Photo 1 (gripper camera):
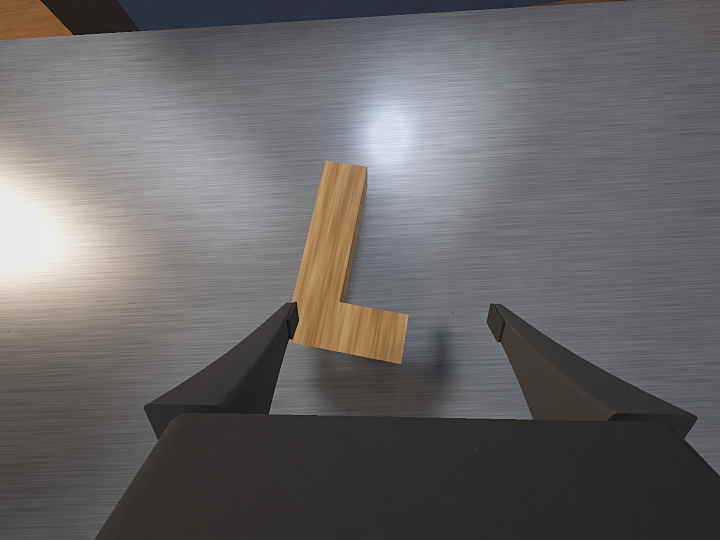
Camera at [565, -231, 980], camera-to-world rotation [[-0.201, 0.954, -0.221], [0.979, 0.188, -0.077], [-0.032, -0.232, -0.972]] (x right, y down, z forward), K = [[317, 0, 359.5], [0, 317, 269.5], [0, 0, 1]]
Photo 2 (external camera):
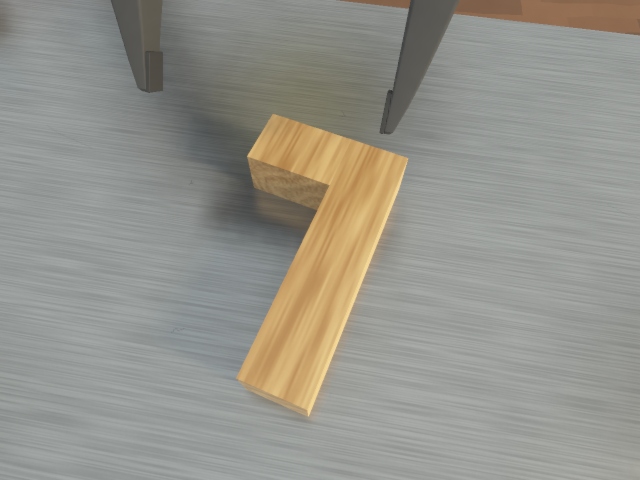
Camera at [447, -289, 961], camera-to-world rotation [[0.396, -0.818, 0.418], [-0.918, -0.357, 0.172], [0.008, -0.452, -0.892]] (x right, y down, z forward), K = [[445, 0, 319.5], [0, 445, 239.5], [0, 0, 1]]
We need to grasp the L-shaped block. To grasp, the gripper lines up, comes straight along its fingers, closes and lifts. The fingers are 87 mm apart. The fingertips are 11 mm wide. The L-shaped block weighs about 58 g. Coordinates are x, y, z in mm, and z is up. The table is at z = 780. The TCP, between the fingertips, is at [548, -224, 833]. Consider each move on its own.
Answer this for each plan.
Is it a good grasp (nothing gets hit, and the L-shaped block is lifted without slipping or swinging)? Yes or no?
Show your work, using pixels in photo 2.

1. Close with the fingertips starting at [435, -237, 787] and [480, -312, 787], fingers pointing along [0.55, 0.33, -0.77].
Open fingertips: [169, 433] and [406, 398]
Their height above the table: 7 mm
Way in: clear.
The fingers overlap it by 7 mm from their tips.
They only catch its edge, so the first finger pushes it aside.
Answer: No

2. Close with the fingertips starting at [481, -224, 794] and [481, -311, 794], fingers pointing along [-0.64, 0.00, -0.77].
Open fingertips: [196, 302] and [408, 394]
Their height above the table: 14 mm
Way in: clear.
The fingers overlap it by 18 mm from their tips.
Width at the pads: 25 mm
Once gripped, the pads press on it head-on.
Weight: about 58 g
Center of mass: [323, 238]
The pads can hold that.
Answer: Yes

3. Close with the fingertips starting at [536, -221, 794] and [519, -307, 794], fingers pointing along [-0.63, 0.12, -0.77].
Open fingertips: [256, 190] and [429, 296]
Their height above the table: 14 mm
Way in: a finger hits the L-shaped block at [272, 155].
Answer: No
